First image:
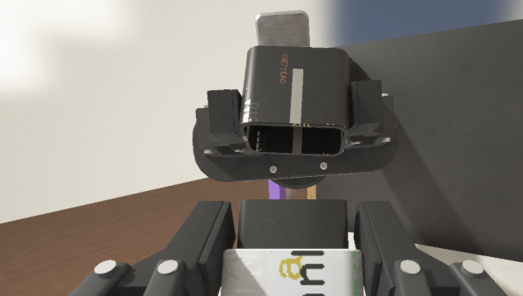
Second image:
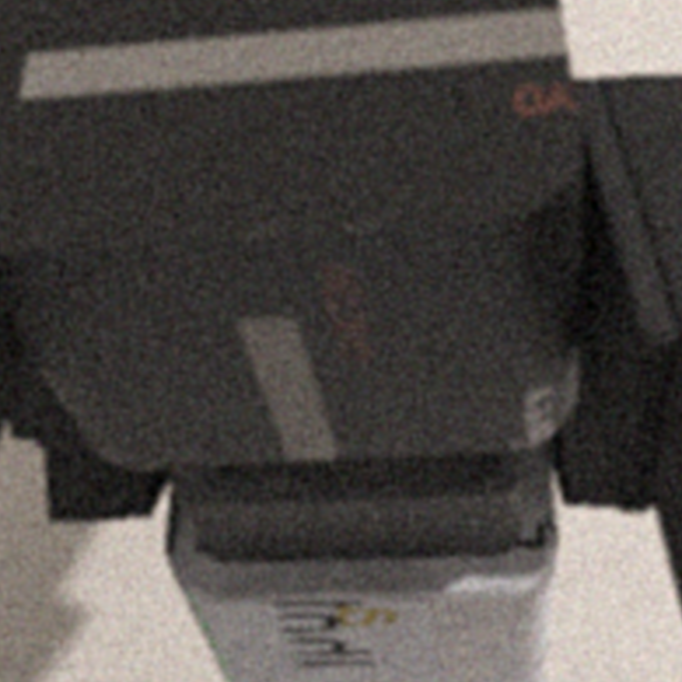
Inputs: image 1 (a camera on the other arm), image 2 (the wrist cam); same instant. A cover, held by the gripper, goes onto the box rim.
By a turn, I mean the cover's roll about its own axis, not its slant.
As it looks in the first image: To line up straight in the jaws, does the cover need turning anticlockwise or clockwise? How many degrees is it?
0°
